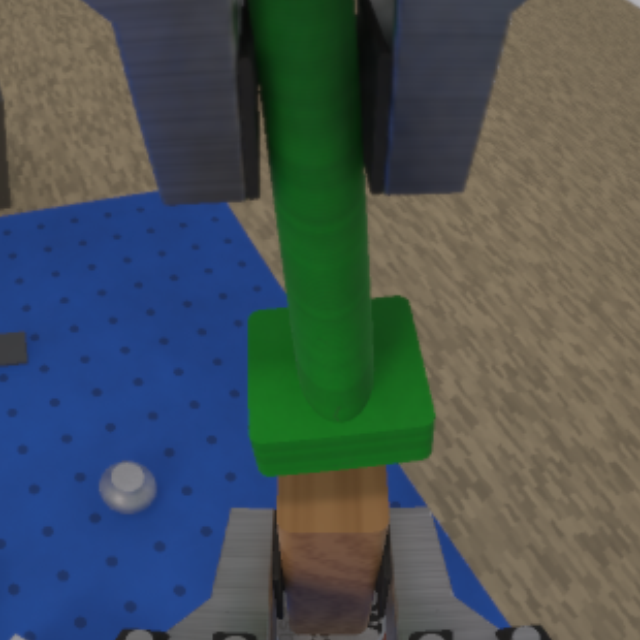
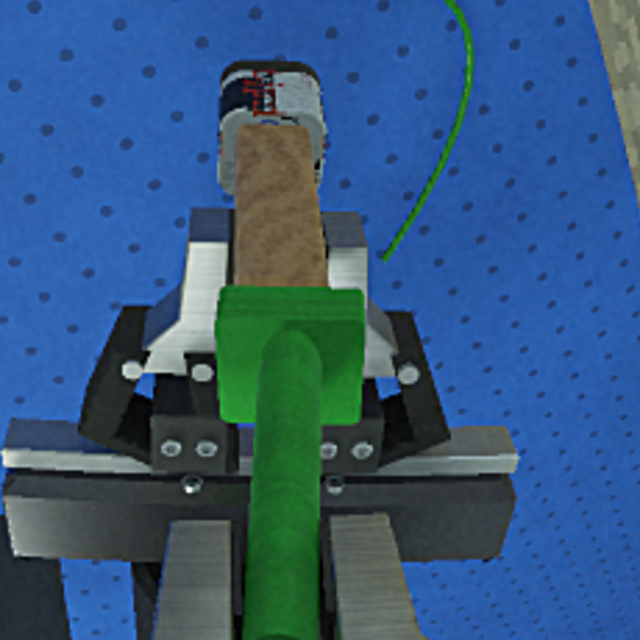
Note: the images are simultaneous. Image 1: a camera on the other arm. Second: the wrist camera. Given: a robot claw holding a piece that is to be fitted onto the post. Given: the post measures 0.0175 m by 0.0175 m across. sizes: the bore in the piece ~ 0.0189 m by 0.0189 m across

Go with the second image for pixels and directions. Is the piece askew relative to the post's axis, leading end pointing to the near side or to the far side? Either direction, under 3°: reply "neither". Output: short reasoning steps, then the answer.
If it were straight, the piece would be seen about 44° from end-on
It's seen about 42° from end-on
Its back end leans 44 - 42 = 2° to the near side, so its leading end points to the far side
Answer: neither
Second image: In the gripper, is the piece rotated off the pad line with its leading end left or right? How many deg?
4° right
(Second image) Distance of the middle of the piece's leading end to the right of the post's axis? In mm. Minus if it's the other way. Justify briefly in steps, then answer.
Leading end at [291, 340], post at [281, 313]
Gap along the axis ≈ 14.0 mm
Pushed straight on, it lands at [287, 288]
Its miss has a component of 8.0 px right
Scale that way ≈ 5.32 px/mm
Offset = 8.0 / 5.32 = 1.5 mm
Answer: 1.5
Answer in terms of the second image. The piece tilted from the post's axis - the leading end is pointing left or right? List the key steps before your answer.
Leading end at [291, 340]
50 mm back along its center line: [282, 581]
If it were straight, that would be at [310, 586]
The difference has a component of 27.5 px left
At about 7.32 px/mm, that's 27.5 / 7.32 = 3.8 mm
Its back end leans asin(3.8 / 50) = 4° that way, so its leading end points right
Answer: Right
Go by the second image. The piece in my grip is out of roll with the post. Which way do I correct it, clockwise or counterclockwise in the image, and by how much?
Clockwise, by 4°.
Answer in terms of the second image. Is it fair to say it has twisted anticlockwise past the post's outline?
Yes
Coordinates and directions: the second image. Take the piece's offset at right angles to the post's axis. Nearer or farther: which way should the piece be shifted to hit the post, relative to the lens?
Farther
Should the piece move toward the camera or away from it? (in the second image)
away
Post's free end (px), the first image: [332, 483]
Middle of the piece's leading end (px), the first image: [338, 401]
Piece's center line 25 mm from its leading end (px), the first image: [327, 278]
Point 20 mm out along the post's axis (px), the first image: [335, 412]
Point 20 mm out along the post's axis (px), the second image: [286, 389]
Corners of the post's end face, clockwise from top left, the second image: [236, 276], [331, 279], [322, 347], [233, 345]
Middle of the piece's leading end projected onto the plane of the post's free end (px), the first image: [336, 450]
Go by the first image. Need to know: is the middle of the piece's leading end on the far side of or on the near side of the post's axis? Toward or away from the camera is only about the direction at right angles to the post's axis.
Far side
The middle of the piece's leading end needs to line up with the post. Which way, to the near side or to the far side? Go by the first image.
Near side
